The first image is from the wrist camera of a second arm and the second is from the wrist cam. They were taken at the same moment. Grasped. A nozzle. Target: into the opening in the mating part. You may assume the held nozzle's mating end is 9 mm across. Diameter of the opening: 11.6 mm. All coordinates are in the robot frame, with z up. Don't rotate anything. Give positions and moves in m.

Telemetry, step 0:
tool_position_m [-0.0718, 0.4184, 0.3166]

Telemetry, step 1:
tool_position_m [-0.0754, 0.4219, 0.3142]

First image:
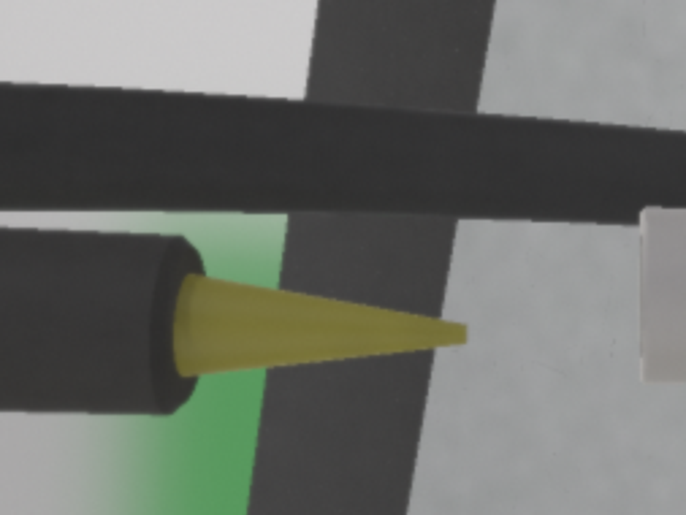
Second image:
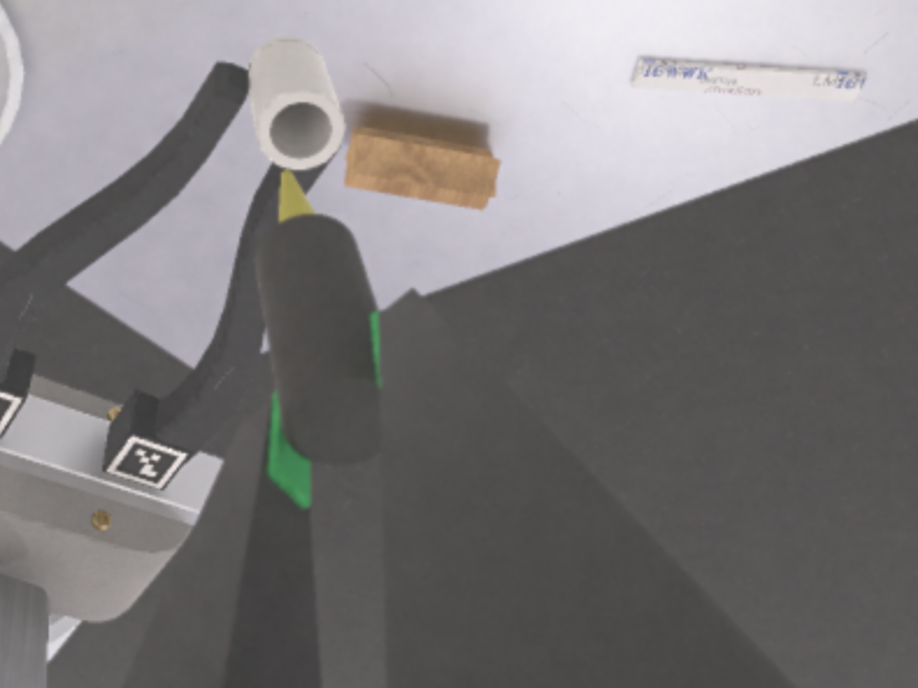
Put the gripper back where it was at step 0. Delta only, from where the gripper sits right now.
[0.0036, -0.0035, 0.0024]
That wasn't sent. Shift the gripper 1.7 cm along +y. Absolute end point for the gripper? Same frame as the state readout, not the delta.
[-0.0754, 0.4389, 0.3142]
